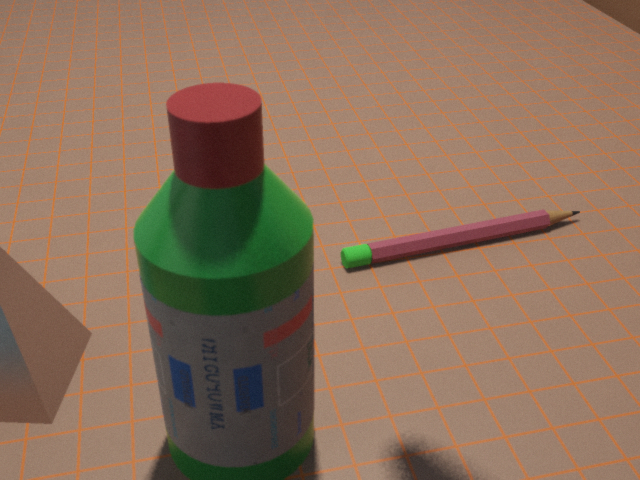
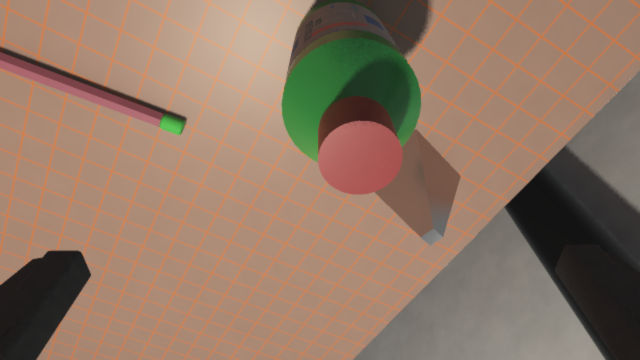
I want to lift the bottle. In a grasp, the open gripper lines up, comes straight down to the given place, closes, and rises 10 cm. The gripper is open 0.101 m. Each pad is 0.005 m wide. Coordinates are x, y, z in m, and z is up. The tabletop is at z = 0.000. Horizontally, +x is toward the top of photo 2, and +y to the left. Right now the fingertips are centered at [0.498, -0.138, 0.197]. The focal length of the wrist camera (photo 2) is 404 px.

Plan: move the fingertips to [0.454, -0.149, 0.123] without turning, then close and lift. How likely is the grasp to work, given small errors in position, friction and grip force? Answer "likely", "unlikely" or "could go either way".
unlikely

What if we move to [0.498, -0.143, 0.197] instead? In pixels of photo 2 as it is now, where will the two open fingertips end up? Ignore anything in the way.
[110, 262] and [580, 257]

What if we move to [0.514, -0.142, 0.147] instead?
[165, 105] and [503, 101]

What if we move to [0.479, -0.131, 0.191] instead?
[92, 301] and [493, 297]

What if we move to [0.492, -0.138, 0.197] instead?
[95, 281] and [549, 277]

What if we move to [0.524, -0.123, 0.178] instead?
[24, 114] and [483, 109]

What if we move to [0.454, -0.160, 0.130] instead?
[250, 227] and [494, 224]

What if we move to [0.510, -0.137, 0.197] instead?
[64, 218] and [571, 212]

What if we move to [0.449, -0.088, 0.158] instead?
[39, 287] and [319, 284]
